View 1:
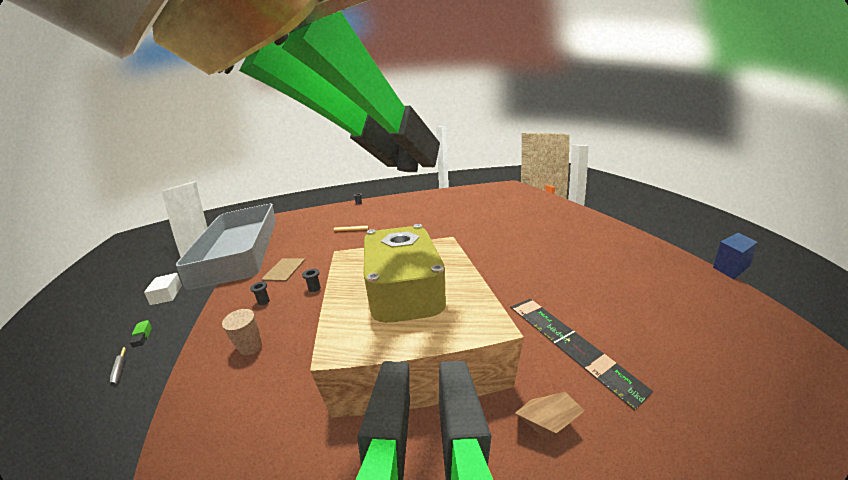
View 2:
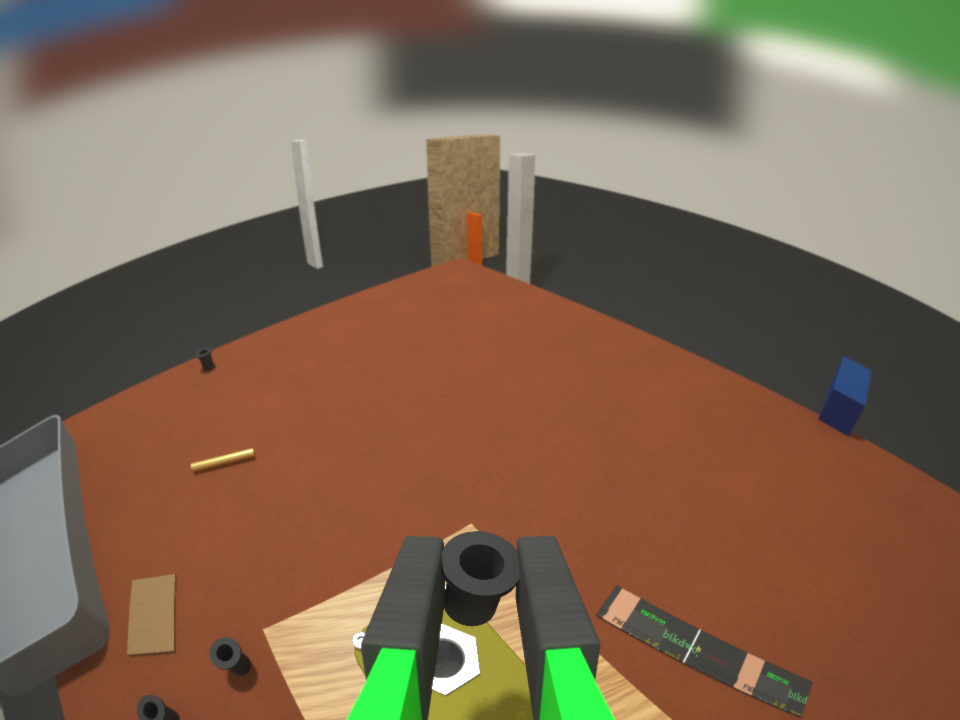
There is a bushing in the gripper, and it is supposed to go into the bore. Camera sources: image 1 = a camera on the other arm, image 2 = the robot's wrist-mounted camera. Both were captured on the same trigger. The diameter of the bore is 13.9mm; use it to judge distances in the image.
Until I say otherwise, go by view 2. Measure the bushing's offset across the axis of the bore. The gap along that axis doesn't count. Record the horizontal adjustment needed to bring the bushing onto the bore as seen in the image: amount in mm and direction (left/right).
10 mm left
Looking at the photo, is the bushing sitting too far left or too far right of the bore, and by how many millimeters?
Too far right, 10 mm
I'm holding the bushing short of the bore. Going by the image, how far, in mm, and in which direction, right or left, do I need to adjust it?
10 mm, left
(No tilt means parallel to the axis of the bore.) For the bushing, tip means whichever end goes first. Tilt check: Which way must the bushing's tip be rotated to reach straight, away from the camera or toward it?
The tip must be rotated 5° away from the camera.
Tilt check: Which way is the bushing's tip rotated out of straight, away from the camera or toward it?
The tip is rotated 5° toward the camera.
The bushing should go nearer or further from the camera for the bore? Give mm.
Further, 2 mm.
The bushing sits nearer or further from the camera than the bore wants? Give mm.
Nearer, 2 mm.
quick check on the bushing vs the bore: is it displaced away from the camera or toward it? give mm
toward the camera, 2 mm
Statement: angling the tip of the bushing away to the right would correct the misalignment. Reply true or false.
true
